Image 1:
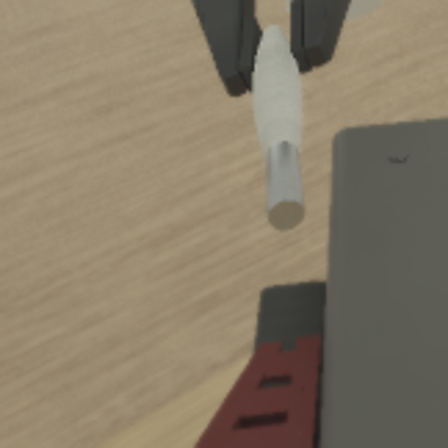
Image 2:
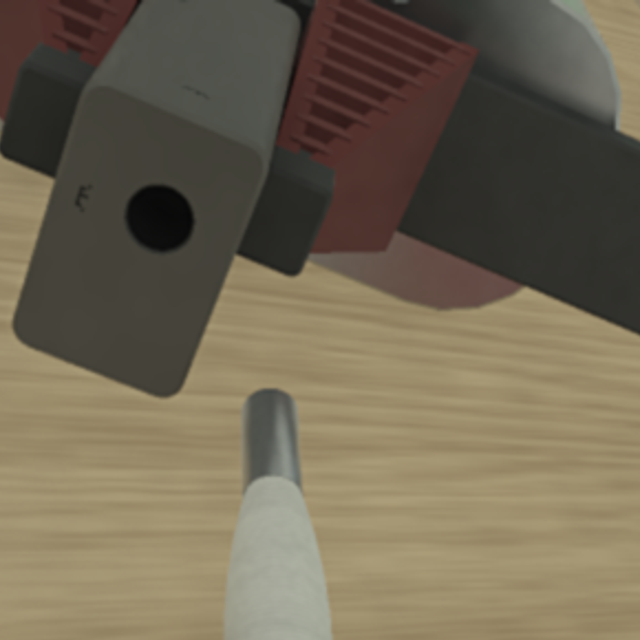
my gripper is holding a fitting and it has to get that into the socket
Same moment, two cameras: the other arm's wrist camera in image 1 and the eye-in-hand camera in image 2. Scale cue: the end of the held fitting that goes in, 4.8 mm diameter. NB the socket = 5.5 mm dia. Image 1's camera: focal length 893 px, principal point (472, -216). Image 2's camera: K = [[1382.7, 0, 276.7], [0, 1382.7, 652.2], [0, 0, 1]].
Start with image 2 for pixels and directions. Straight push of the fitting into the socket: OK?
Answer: Not yet. Tilt the fitting's back end 7.0° left and 6.4° closer to the camera, pivoting on its tip. Shift the fitting 13 mm left and 11 mm closer to the camera. Then push it straight in.
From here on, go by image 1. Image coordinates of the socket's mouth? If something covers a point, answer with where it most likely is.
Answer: (394, 180)
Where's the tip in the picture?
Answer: (286, 215)
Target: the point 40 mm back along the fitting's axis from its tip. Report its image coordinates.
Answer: (274, 54)
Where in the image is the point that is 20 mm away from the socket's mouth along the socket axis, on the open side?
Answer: (389, 74)
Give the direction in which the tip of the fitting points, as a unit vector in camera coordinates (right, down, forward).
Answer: [0.25, 0.23, -0.94]
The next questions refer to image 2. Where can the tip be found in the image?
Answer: (269, 410)
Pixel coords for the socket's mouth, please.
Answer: (159, 219)
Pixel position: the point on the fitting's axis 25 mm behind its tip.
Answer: (276, 611)
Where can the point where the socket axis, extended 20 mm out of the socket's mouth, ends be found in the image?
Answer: (121, 316)
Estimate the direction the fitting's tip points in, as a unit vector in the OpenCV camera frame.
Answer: [-0.02, -0.70, 0.72]
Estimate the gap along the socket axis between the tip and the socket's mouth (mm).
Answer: 6 mm
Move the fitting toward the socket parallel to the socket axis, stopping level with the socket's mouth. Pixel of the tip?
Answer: (274, 380)
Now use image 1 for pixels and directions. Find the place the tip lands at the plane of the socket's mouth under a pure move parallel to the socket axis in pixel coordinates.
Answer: (282, 253)
